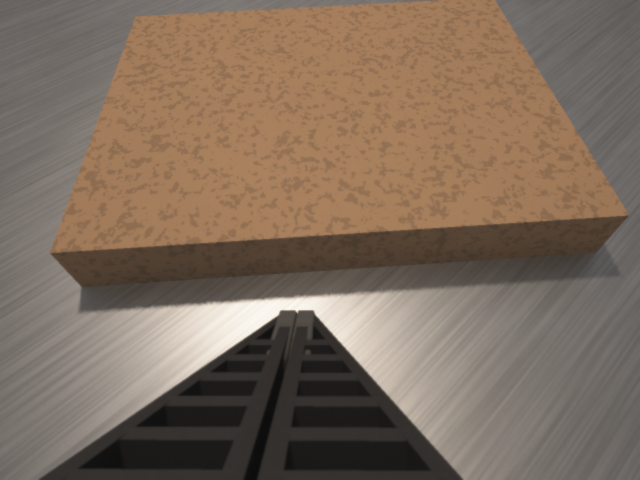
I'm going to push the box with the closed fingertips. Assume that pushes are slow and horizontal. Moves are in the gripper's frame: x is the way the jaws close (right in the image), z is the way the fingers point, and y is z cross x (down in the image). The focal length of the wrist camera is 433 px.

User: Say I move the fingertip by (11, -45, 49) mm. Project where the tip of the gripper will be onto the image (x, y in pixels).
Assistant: (331, 179)

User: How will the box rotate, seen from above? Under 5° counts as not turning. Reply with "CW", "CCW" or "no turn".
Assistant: no turn

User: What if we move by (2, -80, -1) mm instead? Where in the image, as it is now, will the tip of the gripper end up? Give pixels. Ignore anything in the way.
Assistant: (298, 64)

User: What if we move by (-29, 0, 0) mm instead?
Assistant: (204, 335)

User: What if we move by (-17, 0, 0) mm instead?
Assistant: (243, 334)
